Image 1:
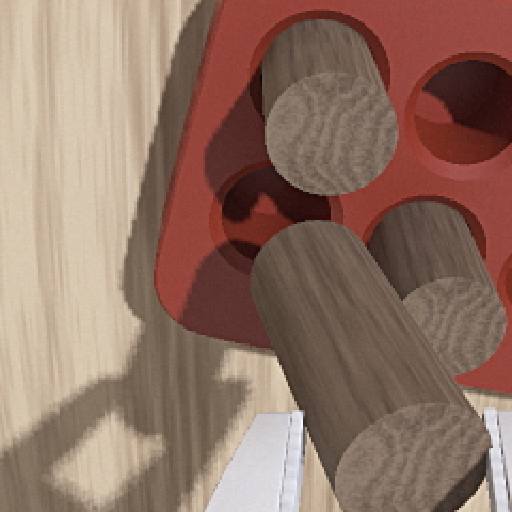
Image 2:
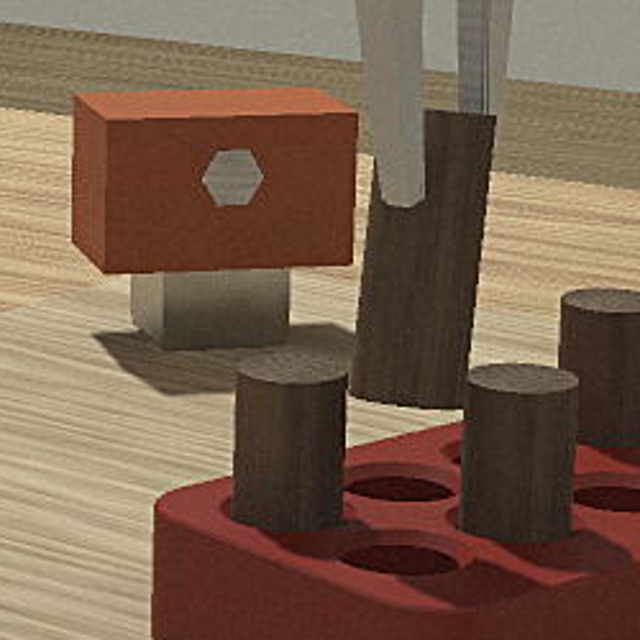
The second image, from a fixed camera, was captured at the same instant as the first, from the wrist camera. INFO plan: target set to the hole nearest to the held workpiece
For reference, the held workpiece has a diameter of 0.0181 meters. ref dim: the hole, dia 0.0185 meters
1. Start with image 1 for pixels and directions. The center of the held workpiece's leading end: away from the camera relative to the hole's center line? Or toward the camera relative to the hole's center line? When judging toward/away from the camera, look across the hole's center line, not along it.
toward
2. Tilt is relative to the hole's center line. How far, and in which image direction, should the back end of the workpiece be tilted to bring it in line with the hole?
10° to the left
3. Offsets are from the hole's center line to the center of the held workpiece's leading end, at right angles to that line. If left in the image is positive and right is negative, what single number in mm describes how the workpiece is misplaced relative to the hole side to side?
-4 mm
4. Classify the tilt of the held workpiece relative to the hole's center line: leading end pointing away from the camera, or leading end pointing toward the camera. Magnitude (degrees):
0 degrees
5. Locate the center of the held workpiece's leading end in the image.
(311, 276)
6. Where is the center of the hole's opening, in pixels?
(276, 222)
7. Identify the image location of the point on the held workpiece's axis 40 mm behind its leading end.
(398, 440)
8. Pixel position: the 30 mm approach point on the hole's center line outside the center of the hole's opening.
(284, 317)
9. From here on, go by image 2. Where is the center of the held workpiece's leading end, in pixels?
(405, 401)
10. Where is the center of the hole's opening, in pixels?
(401, 551)
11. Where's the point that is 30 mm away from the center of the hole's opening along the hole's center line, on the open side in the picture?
(408, 366)
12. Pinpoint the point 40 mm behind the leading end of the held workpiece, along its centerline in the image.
(434, 146)
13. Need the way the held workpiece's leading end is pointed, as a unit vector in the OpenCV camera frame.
[-0.10, 0.99, 0.07]
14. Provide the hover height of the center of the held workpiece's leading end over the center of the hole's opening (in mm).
23 mm
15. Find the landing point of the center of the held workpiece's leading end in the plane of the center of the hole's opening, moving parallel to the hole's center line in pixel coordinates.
(400, 541)
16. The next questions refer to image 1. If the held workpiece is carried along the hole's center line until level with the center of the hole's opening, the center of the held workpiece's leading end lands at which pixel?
(302, 207)
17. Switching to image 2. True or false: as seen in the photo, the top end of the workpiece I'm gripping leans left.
False
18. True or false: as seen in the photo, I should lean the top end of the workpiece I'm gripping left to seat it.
True
